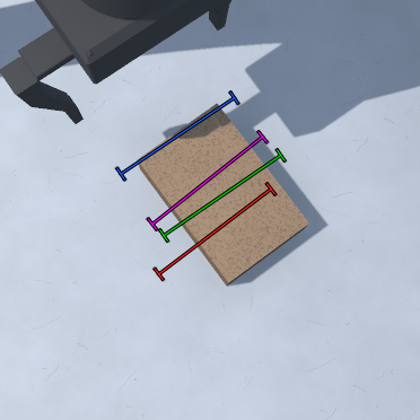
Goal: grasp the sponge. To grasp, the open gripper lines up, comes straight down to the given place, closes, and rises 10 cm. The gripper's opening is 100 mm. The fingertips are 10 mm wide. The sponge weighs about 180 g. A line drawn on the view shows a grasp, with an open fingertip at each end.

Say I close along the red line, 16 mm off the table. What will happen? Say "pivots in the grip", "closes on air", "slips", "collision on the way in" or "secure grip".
collision on the way in
